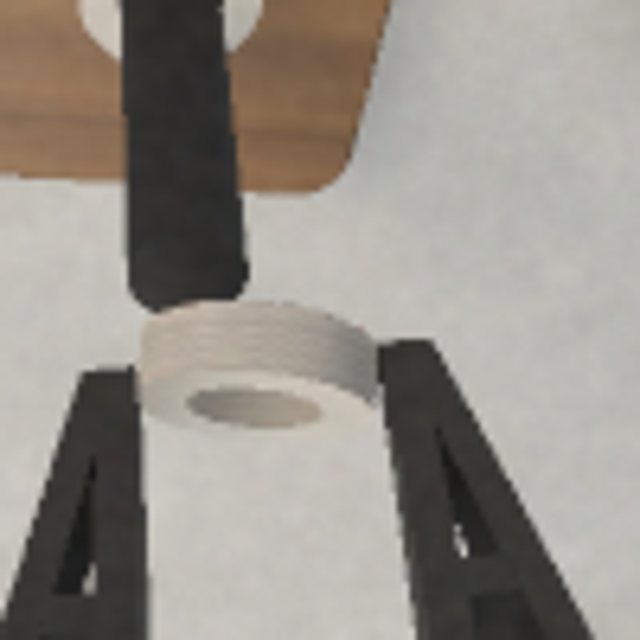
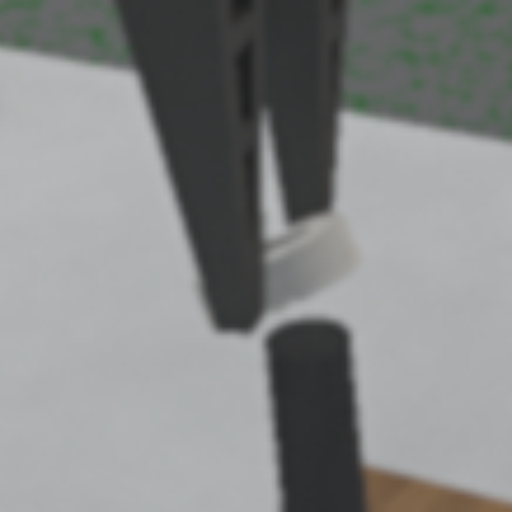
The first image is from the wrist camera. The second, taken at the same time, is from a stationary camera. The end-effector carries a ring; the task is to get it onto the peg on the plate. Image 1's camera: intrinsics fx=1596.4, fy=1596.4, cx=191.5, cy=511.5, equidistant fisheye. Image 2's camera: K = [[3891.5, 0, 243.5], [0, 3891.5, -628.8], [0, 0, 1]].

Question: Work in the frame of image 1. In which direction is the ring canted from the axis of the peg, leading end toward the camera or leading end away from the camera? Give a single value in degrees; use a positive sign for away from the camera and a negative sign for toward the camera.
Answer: -25

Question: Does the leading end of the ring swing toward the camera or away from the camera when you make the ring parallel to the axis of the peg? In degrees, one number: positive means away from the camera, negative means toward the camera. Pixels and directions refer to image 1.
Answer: 25

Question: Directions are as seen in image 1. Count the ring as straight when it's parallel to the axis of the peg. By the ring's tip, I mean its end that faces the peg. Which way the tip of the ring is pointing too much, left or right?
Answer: It points too much to the right.

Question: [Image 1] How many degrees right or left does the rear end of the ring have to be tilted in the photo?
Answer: 9° right.
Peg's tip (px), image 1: (188, 276)
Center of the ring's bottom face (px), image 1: (260, 341)
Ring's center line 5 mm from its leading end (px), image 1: (255, 398)
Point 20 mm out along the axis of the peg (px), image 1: (198, 450)
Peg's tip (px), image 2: (307, 338)
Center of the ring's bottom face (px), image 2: (287, 294)
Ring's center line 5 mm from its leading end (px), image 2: (270, 255)
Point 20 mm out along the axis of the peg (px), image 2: (292, 188)
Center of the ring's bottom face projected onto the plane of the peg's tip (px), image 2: (293, 362)
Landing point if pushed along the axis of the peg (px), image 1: (252, 267)
